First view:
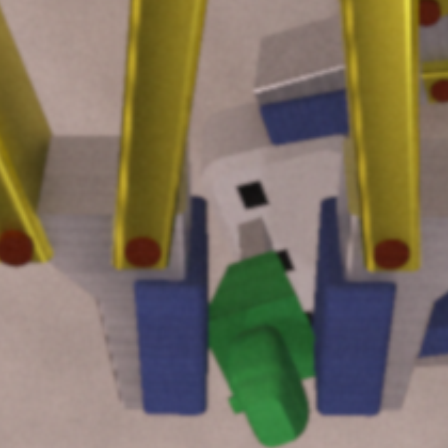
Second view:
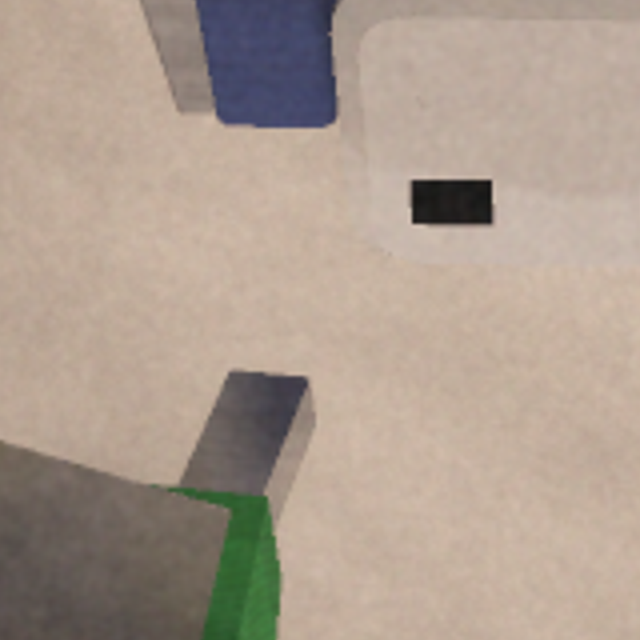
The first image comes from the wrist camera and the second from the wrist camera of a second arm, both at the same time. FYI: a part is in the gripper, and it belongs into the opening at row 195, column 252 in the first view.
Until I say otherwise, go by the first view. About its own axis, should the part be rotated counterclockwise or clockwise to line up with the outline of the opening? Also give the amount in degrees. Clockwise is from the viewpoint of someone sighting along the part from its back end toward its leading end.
clockwise, 3°
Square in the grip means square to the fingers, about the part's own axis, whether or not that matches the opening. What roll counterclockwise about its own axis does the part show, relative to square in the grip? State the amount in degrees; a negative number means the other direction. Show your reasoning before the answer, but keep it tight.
Across its leading end, its midline runs from [243, 237] to [267, 229]
Square in the fingers, that would run from [242, 233] to [268, 233]
So it's rolled about 20° counterclockwise
=> +20
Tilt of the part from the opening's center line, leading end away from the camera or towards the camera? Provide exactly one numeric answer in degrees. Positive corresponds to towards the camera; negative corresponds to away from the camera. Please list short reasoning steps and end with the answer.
If it were straight, the part would be seen about 42° from end-on
It's seen about 33° from end-on
Its back end leans 42 - 33 = 9° towards the camera, so its leading end points away from the camera
=> -9
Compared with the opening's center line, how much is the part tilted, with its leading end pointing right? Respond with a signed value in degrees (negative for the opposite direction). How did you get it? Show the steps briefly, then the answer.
Leading end at [255, 233]
30 mm back along its center line: [265, 347]
If it were straight, that would be at [259, 373]
The difference has a component of 5.9 px right
At about 6.98 px/mm, that's 5.9 / 6.98 = 0.8 mm
Its back end leans asin(0.8 / 30) = 2° that way, so its leading end points left
=> -2
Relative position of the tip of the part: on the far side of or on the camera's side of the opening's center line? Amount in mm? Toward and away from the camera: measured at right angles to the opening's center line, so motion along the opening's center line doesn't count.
camera's side, 10.4 mm
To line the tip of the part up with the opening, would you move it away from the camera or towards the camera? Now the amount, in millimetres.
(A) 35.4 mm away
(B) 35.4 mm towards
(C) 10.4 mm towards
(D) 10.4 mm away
D
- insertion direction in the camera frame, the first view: [-0.02, -0.74, 0.68]
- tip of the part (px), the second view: [274, 394]
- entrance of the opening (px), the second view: [451, 202]
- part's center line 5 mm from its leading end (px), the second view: [251, 449]
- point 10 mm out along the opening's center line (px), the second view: [441, 301]
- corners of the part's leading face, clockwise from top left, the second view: [230, 368], [311, 376], [317, 421], [238, 413]
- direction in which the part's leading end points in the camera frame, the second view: [0.15, -0.58, 0.80]
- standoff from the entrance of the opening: 21.5 mm
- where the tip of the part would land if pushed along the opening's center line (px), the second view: [314, 170]
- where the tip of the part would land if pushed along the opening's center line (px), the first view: [253, 149]
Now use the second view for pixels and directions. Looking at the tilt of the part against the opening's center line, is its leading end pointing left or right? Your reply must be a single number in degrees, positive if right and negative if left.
+10
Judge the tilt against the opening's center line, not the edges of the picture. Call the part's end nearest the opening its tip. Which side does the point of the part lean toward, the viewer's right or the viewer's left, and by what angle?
The viewer's right, 10°
